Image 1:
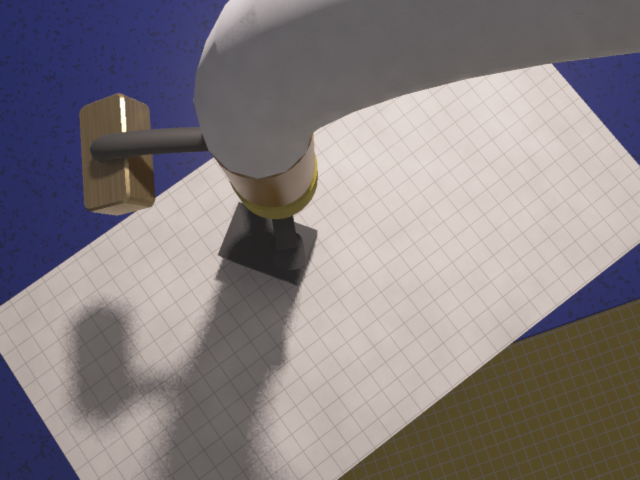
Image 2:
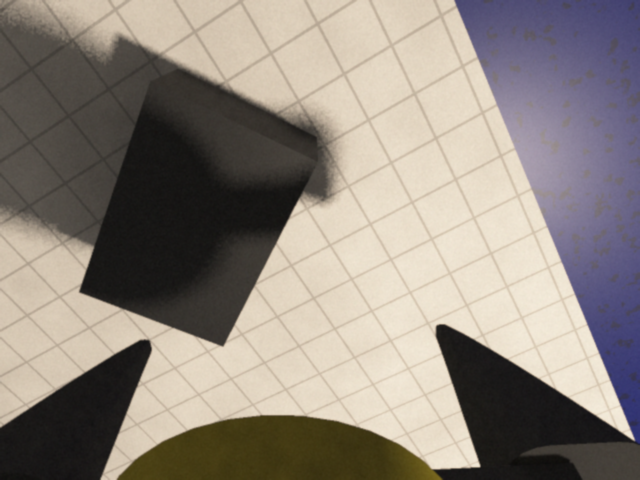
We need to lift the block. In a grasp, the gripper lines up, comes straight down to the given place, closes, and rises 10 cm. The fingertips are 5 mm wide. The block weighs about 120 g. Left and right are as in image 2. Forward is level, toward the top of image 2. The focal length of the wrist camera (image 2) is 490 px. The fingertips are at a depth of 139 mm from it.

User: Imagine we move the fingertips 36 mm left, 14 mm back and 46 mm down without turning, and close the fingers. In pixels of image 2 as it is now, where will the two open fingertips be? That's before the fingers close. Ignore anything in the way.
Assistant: [97, 301] and [309, 290]

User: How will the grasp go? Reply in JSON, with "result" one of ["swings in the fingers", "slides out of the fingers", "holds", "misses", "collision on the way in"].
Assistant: {"result": "slides out of the fingers"}

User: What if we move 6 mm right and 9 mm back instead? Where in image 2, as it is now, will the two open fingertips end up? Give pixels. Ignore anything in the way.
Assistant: [176, 368] and [453, 354]

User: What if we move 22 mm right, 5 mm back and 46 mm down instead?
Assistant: [248, 277] and [464, 266]

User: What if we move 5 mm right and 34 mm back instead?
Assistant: [182, 431] and [440, 418]

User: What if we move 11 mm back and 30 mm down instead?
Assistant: [181, 316] and [412, 304]

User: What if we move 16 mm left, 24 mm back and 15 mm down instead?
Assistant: [126, 377] and [369, 364]

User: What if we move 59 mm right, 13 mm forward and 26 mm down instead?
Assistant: [351, 259] and [602, 246]

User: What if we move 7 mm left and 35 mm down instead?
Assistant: [161, 282] and [392, 270]
